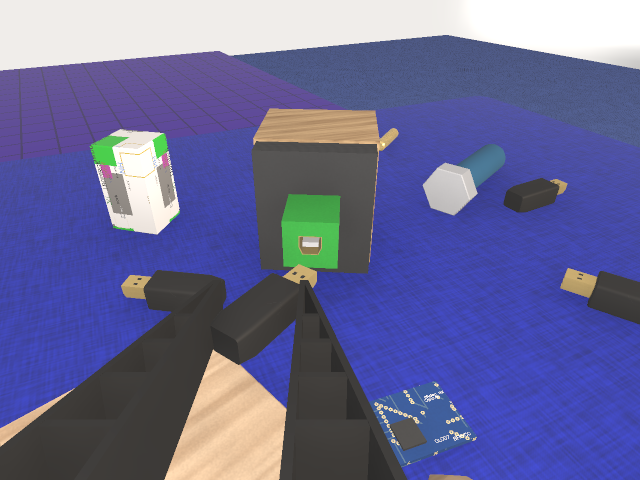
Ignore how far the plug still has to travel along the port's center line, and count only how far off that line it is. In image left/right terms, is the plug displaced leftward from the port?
No
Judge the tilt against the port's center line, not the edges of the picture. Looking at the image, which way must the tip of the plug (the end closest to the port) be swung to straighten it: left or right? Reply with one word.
left
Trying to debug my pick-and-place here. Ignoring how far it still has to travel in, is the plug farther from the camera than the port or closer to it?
Farther
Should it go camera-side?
Yes.
